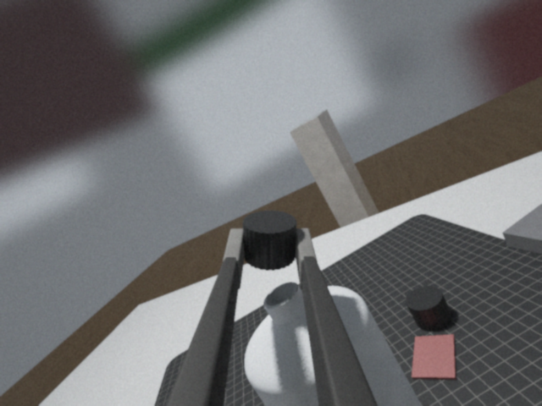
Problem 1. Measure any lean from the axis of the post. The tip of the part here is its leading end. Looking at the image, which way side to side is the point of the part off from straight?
Left
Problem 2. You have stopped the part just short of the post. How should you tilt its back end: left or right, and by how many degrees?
Left, 25.7°
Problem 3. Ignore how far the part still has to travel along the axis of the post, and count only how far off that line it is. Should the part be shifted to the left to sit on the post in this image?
Yes
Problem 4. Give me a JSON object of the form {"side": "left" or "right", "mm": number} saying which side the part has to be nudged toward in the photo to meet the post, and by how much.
{"side": "left", "mm": 5}
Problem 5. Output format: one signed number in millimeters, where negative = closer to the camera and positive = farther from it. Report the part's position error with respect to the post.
7
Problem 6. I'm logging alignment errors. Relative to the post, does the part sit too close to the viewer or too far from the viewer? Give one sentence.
It sits too far from the viewer.
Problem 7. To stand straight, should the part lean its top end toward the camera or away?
away
